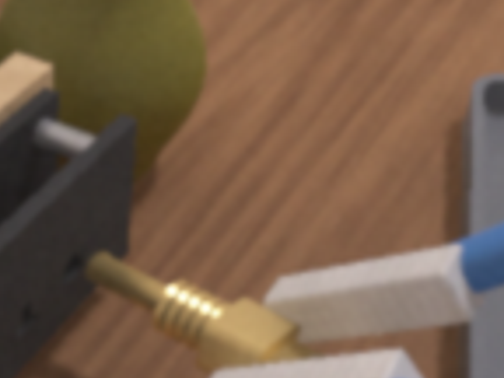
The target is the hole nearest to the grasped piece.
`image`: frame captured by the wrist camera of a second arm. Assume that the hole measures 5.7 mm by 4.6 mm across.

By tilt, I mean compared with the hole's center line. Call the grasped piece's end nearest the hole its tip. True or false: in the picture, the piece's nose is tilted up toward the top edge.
True
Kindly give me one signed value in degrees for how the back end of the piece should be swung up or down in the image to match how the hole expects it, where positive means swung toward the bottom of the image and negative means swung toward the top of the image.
-4°
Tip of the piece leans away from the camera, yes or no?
Yes
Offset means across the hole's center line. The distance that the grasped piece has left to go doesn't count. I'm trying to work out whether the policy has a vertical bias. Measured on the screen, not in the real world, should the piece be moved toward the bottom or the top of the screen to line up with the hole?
Bottom
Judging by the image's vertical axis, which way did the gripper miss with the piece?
Up
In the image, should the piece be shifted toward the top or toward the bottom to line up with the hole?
Toward the bottom
